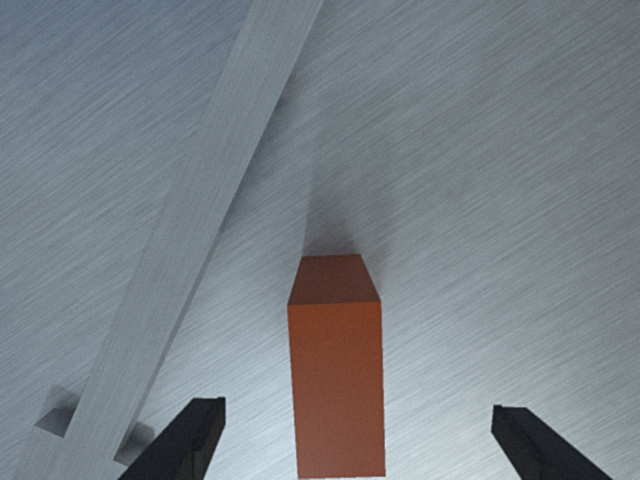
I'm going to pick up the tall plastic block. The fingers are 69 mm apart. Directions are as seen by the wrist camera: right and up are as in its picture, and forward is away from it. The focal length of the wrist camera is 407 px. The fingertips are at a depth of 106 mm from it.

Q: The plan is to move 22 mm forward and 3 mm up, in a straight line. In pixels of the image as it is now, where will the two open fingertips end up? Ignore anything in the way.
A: [243, 369] and [462, 375]

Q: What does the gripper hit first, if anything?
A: Nothing

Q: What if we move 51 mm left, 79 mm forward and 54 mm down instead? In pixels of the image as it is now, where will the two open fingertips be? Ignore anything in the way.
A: [153, 455] and [305, 459]

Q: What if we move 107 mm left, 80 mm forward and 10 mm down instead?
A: [33, 359] and [183, 363]
